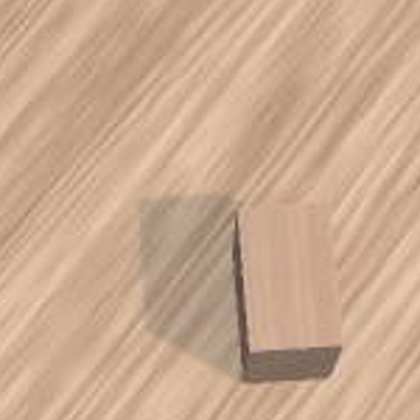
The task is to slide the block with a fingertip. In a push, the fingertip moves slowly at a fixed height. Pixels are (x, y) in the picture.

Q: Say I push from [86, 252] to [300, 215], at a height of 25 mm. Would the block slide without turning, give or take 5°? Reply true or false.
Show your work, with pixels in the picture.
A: In the picture, it goes mostly right.
The center of mass is at [284, 295]. Projected to the push's height, it's at [287, 285].
The push's line passes above the center of mass.
Pushing right, above the center of mass, turns it clockwise.
Answer: false
